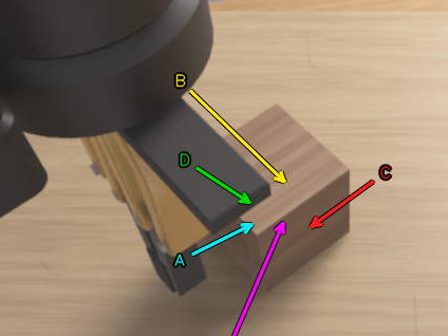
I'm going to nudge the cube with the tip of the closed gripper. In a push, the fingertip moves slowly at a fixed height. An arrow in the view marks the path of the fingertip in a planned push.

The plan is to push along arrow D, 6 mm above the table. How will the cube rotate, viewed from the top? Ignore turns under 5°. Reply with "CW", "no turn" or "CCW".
no turn
